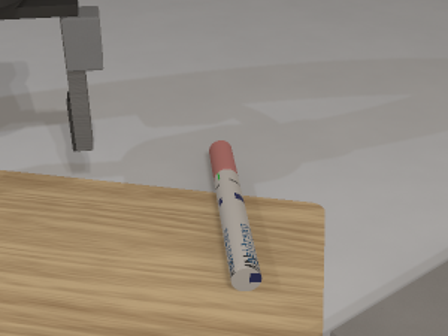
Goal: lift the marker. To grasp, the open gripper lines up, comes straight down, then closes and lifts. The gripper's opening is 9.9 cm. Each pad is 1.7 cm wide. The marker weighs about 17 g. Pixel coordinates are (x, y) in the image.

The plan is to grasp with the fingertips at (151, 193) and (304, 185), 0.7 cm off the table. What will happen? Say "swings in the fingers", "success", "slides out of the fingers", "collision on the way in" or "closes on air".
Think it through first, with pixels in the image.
Way in: clear.
The fingers overlap it by 1.0 cm from their tips.
Width at the pads: 1.6 cm
Once gripped, the pads press on it head-on.
Weight: about 17 g
Center of mass: (231, 204), 2.0 cm horizontally from the middle of where it's gripped
The pads can hold that.
Answer: success
